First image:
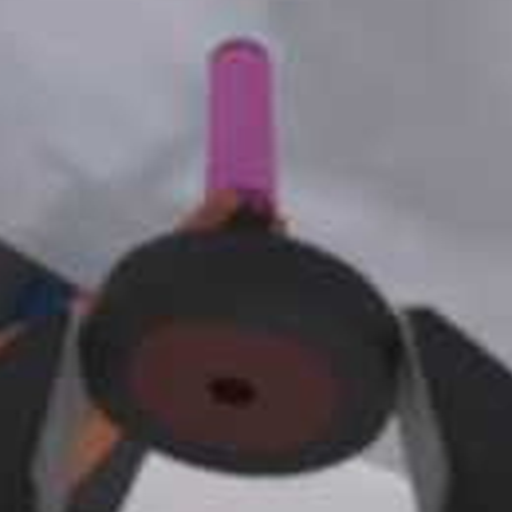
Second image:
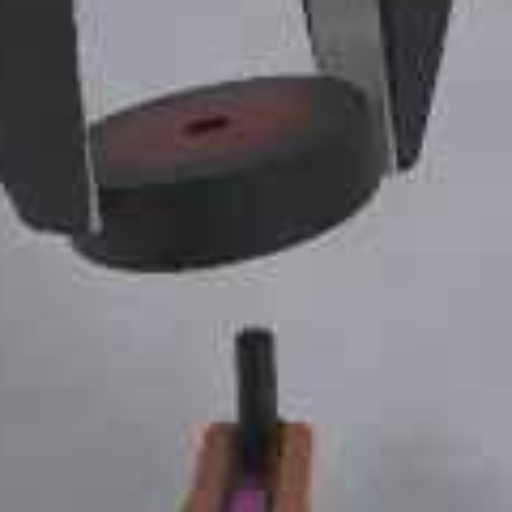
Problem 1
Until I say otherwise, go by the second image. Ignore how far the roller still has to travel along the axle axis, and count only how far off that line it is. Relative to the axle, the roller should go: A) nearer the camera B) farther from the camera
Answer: A
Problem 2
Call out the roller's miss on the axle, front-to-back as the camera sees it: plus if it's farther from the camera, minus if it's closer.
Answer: +7 mm
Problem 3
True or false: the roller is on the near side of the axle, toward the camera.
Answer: False
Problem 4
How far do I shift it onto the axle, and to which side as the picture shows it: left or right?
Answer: 3 mm to the right
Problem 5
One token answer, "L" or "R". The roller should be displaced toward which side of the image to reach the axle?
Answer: R
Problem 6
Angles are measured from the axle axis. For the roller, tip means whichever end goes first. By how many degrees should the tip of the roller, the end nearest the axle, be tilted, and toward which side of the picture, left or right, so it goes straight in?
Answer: 10° to the left
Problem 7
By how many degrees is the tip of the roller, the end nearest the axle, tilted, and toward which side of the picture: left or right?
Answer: 10° to the right
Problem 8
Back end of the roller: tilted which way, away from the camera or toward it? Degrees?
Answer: Toward the camera, 4°
